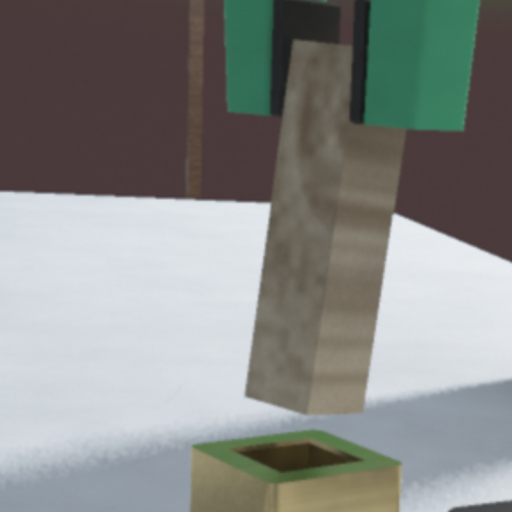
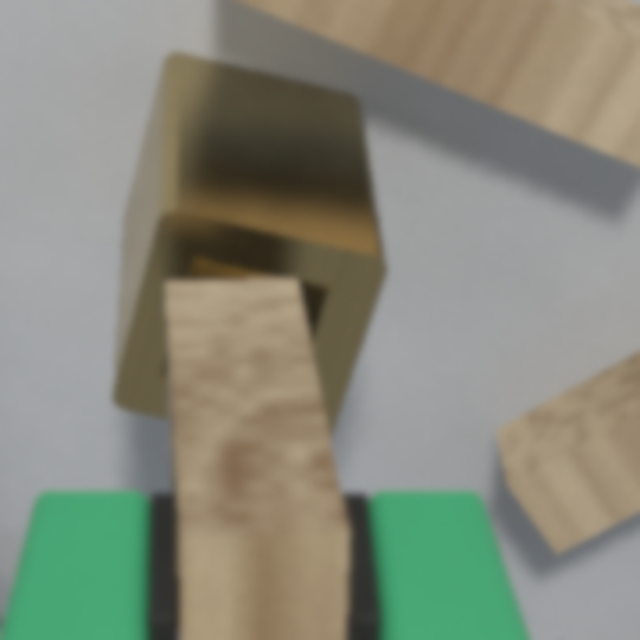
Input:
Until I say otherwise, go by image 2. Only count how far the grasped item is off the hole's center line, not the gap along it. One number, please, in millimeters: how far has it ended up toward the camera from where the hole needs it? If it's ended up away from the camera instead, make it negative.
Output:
+3.4 mm
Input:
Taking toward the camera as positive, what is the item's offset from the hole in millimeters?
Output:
3.4 mm
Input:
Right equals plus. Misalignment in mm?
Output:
-1.6 mm
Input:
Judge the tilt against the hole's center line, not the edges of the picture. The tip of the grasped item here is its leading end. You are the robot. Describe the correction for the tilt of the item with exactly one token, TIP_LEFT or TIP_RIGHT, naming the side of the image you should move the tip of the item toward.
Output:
TIP_RIGHT
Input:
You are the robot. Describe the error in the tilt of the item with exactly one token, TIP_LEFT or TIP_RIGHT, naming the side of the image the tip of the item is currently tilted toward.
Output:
TIP_LEFT
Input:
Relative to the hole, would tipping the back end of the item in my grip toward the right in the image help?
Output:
No
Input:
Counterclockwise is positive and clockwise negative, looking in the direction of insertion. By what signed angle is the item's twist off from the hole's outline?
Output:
+14°
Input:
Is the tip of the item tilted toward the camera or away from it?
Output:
away
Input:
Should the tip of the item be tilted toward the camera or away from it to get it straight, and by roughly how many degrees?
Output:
Toward the camera, 7°
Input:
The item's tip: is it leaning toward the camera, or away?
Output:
away
